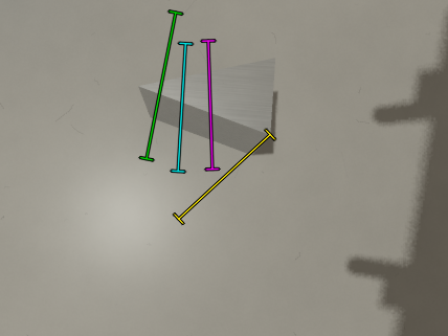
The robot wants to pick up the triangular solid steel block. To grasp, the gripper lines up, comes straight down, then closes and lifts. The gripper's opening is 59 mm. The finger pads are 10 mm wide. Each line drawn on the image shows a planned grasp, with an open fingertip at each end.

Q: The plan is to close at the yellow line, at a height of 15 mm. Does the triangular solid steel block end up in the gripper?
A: No
